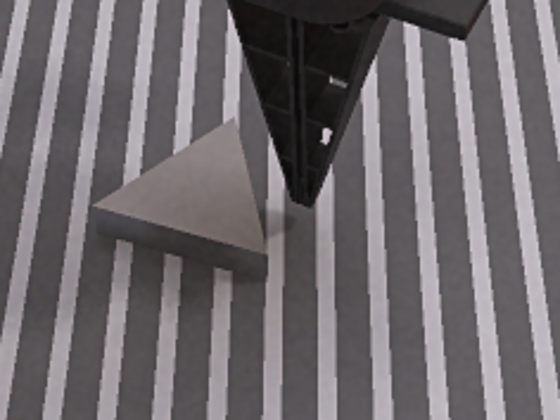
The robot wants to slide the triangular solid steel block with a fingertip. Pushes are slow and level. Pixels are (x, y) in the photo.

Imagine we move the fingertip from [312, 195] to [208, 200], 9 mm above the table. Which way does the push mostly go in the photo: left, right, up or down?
left

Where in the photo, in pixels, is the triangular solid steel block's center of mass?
[198, 204]

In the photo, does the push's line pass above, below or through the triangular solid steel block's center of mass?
Through it

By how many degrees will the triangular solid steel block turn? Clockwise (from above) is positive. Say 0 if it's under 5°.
0
